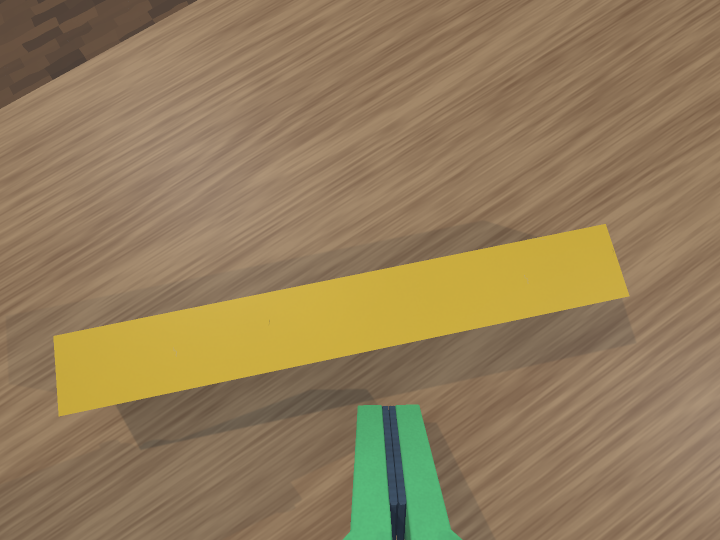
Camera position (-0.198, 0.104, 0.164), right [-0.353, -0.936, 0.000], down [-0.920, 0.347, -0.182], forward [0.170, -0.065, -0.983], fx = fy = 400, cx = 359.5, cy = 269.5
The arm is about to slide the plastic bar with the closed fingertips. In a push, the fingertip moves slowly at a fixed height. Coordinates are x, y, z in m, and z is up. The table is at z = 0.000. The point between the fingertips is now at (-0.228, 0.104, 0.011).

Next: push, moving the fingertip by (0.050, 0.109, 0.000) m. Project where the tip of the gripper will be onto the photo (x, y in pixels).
(61, 400)

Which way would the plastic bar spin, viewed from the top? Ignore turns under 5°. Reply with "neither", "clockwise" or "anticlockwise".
neither

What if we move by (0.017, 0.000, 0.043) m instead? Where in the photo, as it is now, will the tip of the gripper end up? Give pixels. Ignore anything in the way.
(376, 391)

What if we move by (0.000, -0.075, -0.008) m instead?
(563, 348)

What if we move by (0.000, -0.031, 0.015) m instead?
(477, 396)
